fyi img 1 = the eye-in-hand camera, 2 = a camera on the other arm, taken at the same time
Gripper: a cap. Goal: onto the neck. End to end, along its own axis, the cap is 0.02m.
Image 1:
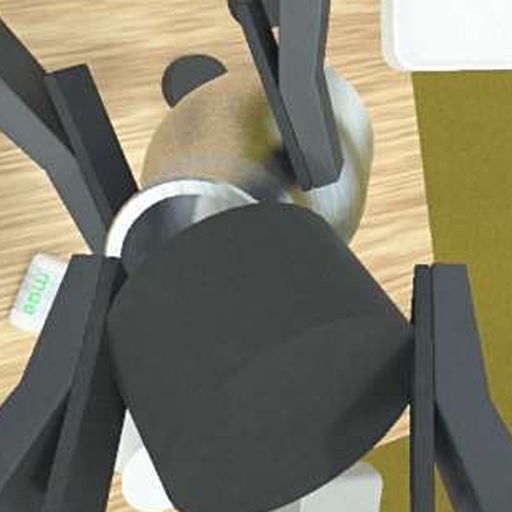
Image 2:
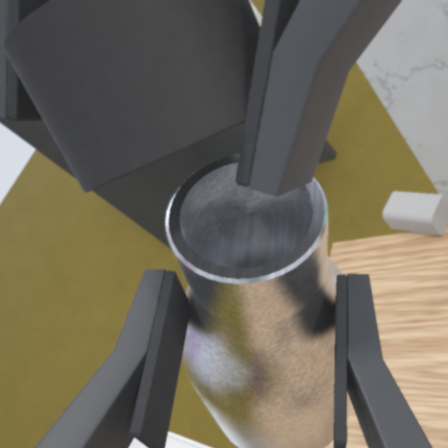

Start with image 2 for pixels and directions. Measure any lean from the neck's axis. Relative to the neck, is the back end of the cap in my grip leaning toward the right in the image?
No
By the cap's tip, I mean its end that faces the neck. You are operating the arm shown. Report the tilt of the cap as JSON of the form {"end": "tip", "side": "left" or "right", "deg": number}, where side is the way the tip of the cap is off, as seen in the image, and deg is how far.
{"end": "tip", "side": "right", "deg": 11}
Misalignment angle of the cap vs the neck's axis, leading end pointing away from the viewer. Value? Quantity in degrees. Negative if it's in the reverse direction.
-43
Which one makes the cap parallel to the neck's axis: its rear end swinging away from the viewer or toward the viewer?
toward
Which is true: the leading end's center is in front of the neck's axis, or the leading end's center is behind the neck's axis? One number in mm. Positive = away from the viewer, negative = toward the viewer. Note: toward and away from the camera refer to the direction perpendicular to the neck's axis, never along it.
4.7
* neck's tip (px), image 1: [195, 268]
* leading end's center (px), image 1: [229, 303]
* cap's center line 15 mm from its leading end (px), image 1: [282, 389]
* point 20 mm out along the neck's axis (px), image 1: [154, 324]
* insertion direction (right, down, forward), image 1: [0.09, -0.26, 0.96]
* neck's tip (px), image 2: [246, 210]
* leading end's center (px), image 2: [190, 145]
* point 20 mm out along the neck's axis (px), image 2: [227, 121]
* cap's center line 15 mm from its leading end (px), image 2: [142, 47]
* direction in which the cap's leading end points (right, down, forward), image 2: [0.39, 0.88, 0.28]
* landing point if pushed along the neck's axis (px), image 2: [206, 198]
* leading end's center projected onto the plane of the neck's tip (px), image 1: [247, 270]
